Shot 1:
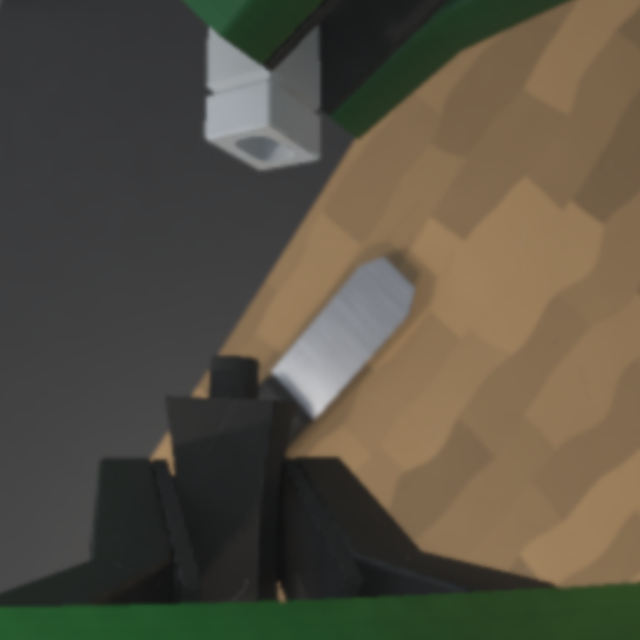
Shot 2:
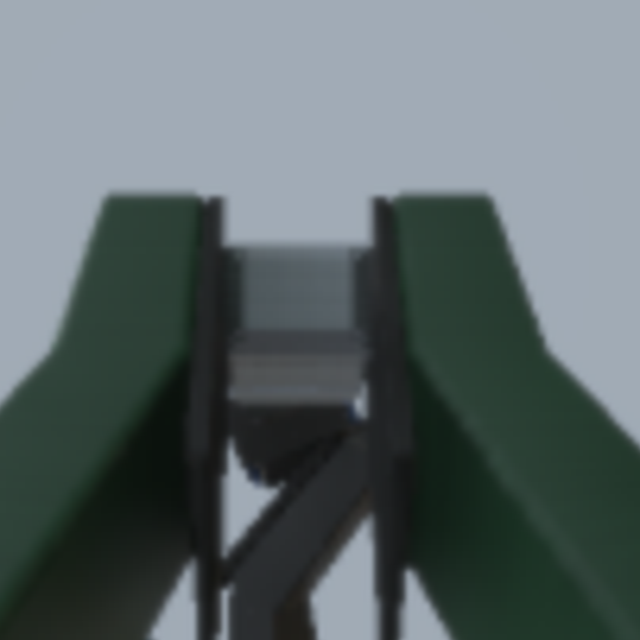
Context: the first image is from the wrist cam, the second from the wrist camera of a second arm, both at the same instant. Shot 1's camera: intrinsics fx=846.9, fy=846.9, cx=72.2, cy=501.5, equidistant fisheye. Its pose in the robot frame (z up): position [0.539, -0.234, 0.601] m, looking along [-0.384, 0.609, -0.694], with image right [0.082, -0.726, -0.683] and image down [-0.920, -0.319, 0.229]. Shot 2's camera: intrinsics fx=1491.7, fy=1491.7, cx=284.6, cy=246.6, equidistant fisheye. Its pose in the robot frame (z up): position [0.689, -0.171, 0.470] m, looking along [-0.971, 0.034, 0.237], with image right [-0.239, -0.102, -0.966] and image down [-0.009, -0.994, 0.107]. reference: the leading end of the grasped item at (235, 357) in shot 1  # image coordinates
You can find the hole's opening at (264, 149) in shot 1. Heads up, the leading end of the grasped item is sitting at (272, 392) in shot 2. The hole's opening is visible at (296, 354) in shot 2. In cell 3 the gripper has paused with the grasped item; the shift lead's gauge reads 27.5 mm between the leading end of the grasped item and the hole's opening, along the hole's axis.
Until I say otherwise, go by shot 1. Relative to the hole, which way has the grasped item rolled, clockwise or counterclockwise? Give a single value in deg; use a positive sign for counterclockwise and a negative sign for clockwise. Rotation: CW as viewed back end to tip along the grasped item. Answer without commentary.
-21
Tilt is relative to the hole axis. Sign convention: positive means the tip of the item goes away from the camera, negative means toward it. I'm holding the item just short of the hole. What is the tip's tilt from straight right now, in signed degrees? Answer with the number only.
-6
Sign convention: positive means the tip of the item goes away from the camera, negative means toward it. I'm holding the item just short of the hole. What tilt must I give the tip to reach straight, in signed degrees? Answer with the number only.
6
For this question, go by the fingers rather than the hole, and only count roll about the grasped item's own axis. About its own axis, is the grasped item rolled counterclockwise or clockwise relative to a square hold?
counterclockwise
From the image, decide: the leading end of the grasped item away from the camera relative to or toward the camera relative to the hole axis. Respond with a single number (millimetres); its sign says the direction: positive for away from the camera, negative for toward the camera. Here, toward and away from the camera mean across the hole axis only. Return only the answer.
-1.4
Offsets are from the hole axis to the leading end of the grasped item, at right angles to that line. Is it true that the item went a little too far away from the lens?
No
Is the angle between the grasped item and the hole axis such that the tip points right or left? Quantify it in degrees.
1° left
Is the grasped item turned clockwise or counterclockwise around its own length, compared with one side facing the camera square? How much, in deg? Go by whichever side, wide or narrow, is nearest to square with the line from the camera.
14° counterclockwise
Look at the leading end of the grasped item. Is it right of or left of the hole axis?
left
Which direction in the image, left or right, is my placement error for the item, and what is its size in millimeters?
Left, 2.6 mm
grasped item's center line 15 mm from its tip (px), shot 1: (230, 482)
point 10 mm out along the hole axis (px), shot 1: (262, 222)
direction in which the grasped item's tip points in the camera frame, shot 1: [0.03, -0.99, -0.12]
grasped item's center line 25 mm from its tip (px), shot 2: (290, 420)
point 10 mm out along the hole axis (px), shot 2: (295, 374)
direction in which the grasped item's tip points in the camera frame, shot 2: [-0.09, -0.25, -0.97]
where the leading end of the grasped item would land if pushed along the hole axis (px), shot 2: (269, 340)
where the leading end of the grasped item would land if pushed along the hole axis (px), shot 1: (243, 144)
